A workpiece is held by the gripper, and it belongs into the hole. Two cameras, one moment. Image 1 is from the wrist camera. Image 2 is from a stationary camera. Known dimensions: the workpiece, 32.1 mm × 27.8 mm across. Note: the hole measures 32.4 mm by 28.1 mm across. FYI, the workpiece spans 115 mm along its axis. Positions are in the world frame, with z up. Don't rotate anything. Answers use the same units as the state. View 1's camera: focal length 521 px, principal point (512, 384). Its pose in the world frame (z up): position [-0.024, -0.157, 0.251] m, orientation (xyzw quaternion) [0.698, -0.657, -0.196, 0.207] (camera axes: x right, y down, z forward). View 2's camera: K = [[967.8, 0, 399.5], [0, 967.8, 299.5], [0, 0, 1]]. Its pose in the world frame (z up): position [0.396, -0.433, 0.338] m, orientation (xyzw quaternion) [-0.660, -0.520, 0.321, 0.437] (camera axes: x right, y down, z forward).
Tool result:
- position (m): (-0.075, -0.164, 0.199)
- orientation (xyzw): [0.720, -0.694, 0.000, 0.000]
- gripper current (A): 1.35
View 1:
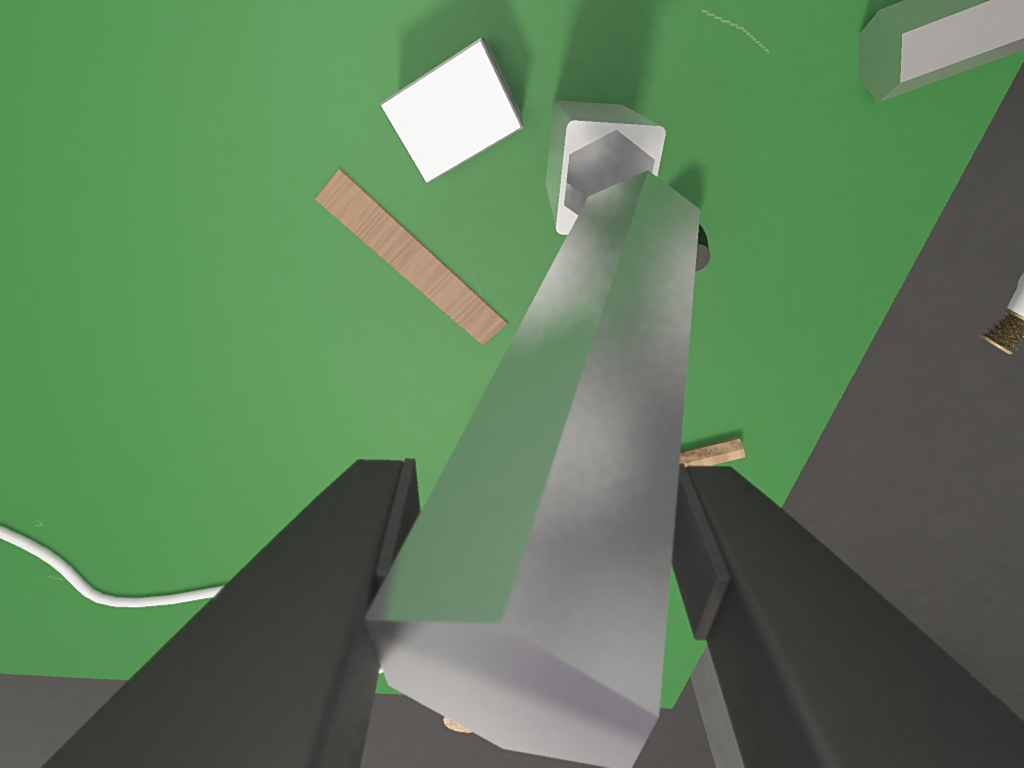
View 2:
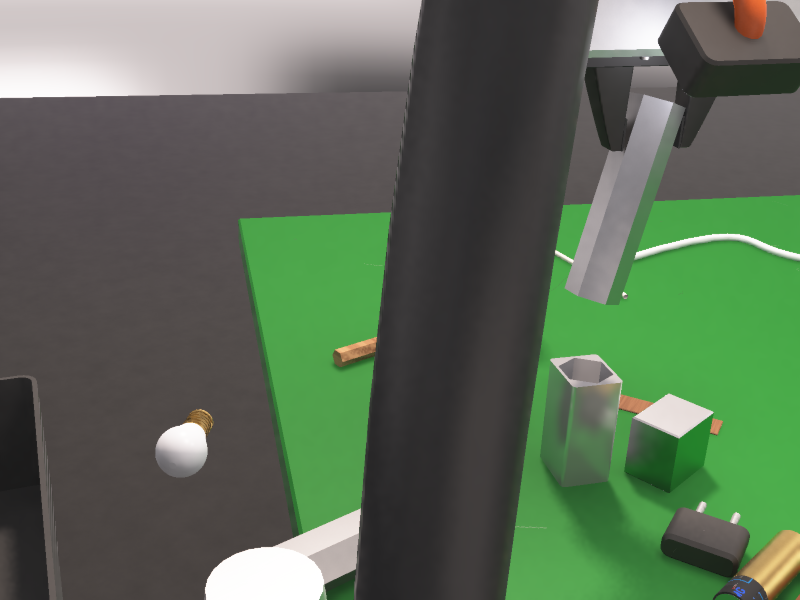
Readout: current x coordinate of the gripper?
-0.075
